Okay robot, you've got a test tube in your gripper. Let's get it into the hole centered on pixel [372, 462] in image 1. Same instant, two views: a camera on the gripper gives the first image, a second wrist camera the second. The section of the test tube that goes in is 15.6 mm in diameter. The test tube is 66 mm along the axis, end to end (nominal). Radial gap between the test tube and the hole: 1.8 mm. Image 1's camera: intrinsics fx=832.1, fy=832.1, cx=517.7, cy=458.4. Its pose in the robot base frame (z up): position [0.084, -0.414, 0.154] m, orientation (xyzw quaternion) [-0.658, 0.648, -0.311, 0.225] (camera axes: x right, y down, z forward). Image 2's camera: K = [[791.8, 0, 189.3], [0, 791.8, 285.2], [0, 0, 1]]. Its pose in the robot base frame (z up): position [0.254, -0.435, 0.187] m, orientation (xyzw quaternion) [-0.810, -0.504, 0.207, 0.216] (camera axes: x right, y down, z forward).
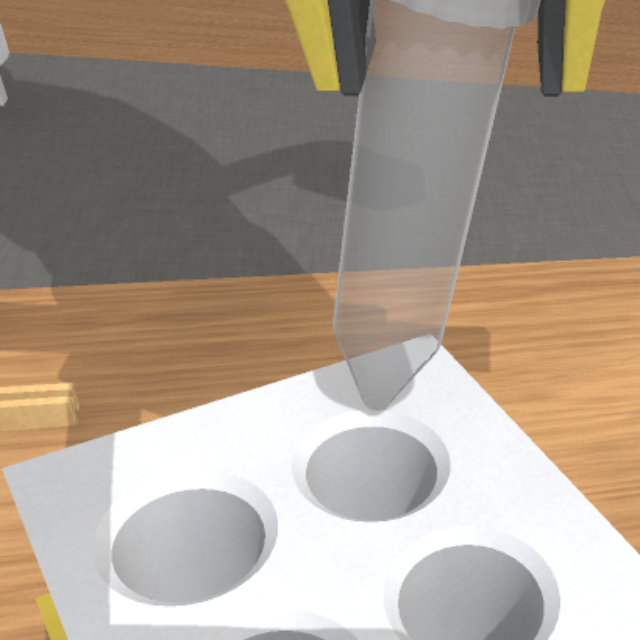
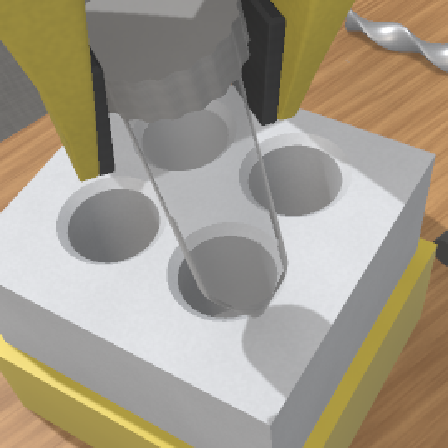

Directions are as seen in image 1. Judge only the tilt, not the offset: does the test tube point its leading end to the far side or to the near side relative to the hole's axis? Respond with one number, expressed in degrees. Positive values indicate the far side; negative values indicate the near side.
1.2
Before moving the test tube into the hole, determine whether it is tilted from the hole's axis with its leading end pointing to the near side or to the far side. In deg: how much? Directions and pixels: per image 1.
far side, 1.2°
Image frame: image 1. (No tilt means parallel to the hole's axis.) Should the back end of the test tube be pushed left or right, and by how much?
Left, 7.4°
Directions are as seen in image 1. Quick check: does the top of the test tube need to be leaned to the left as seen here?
Yes.
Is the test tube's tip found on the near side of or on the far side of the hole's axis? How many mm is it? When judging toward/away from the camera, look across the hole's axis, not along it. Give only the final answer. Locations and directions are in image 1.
far side, 11.4 mm
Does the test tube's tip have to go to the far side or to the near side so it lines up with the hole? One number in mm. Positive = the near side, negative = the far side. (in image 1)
11.4
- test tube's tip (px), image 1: (375, 401)
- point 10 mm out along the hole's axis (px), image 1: (372, 412)
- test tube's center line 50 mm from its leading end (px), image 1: (431, 83)
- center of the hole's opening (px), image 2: (226, 269)
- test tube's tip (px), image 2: (255, 308)
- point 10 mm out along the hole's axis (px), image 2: (221, 237)
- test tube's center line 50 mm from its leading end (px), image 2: (188, 118)
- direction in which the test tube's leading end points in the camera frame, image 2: [0.24, 0.51, 0.83]
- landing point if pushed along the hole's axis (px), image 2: (255, 313)
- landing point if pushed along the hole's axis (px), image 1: (375, 410)
